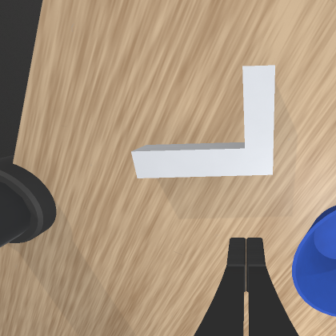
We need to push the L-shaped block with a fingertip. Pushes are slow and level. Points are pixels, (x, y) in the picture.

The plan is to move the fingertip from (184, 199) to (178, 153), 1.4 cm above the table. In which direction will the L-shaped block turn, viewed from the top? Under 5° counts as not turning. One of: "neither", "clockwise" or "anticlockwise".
clockwise
